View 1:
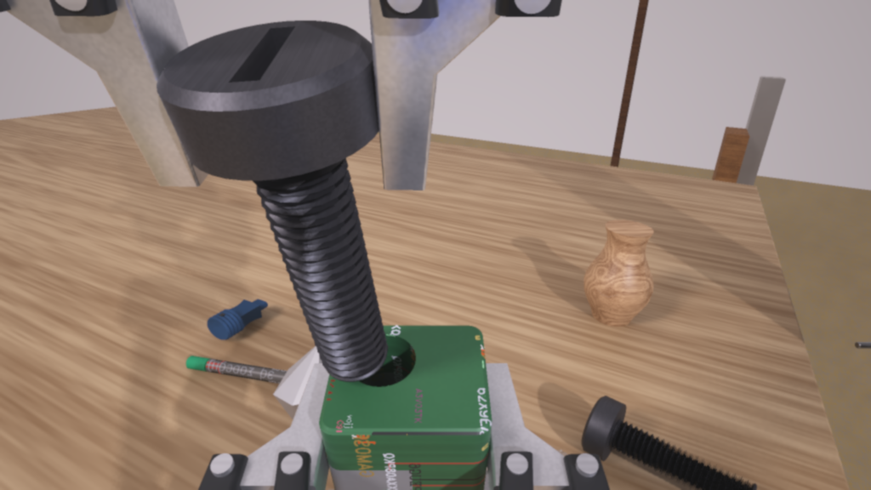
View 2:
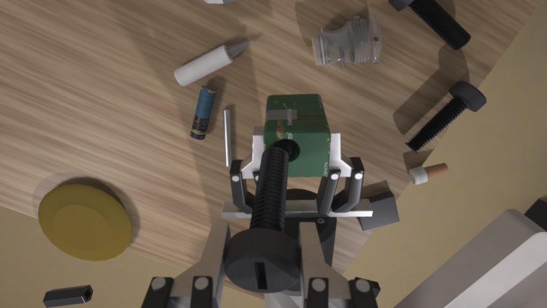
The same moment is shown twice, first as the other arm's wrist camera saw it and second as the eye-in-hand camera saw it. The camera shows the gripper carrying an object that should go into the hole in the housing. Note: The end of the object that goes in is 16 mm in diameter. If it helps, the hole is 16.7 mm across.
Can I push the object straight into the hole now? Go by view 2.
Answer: Not yet. Tilt the object's tail end 4° right and 6° to the near side, pivoting on its leading end. Move the object 6.0 mm right and 1.7 mm to the near side. Then push it straight in.

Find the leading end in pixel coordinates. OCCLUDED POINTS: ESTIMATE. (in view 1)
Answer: (355,355)

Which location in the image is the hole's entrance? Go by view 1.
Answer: (382,359)

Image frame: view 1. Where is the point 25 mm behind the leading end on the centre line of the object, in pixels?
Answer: (334,283)

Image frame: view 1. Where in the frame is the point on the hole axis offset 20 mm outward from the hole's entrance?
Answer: (376,299)

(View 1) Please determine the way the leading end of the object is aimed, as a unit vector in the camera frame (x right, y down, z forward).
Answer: [0.07, 0.75, 0.66]

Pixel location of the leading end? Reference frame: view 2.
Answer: (275,156)

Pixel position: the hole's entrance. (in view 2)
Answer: (285,151)

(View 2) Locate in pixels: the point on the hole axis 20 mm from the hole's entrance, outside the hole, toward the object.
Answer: (286,172)

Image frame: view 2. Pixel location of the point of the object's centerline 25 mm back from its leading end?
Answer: (271,188)

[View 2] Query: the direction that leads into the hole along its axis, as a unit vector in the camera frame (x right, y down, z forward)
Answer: [0.02, -0.56, 0.83]

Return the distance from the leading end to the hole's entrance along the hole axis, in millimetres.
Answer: 3.3

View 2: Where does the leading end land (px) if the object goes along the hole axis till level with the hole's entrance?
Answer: (275,153)

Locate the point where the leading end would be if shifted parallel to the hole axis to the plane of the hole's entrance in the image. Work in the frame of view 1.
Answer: (357,364)
